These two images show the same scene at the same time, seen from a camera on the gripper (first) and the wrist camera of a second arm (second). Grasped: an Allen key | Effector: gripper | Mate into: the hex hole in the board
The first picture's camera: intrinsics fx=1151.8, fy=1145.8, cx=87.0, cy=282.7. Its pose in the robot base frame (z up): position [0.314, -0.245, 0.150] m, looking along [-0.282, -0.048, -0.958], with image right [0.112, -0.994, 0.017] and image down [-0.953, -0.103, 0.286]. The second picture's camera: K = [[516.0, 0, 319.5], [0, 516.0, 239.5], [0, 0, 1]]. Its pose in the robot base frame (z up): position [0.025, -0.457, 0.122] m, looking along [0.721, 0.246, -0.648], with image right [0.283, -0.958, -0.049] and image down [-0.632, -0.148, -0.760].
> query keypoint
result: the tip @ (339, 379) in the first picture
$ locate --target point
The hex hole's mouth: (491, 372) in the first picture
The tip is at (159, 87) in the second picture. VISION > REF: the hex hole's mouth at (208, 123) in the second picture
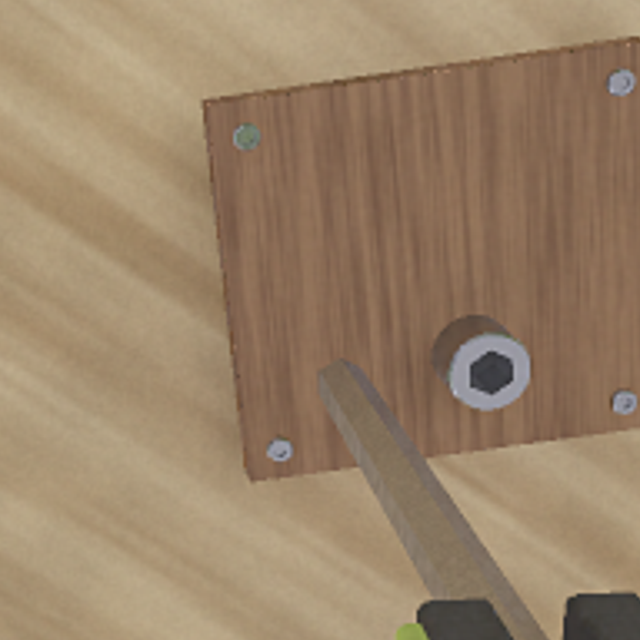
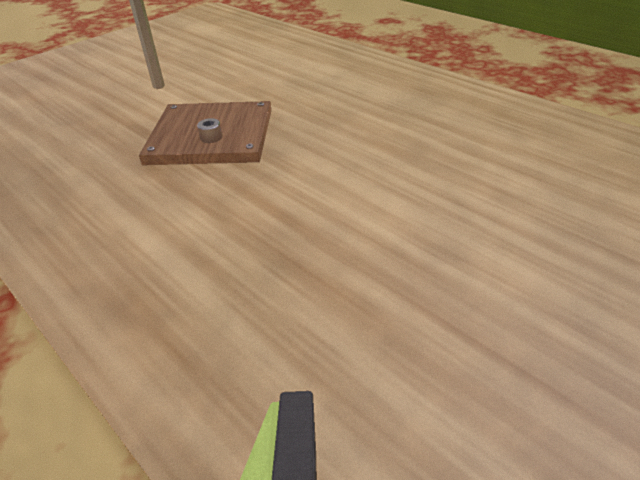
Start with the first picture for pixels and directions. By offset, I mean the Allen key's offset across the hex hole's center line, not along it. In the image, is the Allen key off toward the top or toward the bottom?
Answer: Top

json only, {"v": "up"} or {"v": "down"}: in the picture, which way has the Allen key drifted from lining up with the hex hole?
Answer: {"v": "up"}
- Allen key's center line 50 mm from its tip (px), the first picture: (460, 574)
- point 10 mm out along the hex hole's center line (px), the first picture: (515, 397)
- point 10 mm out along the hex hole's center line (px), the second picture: (205, 106)
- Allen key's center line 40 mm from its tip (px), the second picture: (139, 12)
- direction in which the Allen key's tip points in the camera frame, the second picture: [0.05, 0.76, 0.65]
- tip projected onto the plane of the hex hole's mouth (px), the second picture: (166, 116)
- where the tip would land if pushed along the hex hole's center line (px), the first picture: (312, 336)
